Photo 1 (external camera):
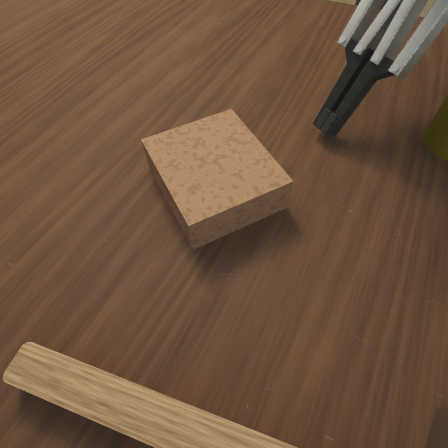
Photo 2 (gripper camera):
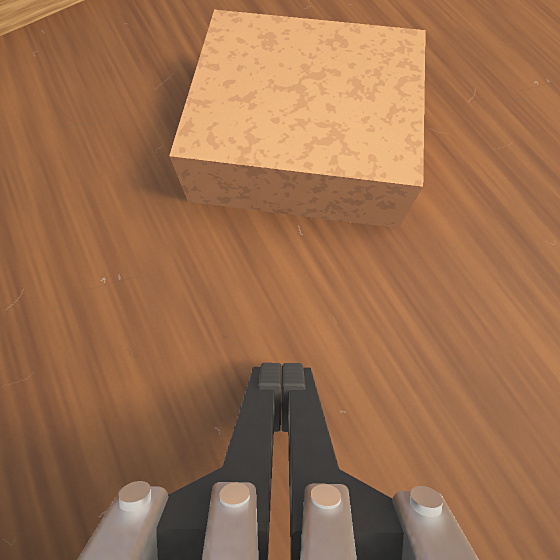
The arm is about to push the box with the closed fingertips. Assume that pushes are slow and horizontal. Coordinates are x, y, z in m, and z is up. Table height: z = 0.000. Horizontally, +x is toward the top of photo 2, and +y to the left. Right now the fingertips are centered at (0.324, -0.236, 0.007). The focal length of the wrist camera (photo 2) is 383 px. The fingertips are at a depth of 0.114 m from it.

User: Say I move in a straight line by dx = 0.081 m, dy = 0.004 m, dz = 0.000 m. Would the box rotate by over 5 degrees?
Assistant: Yes

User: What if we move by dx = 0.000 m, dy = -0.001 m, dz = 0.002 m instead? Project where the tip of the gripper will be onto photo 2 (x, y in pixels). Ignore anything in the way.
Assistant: (285, 382)
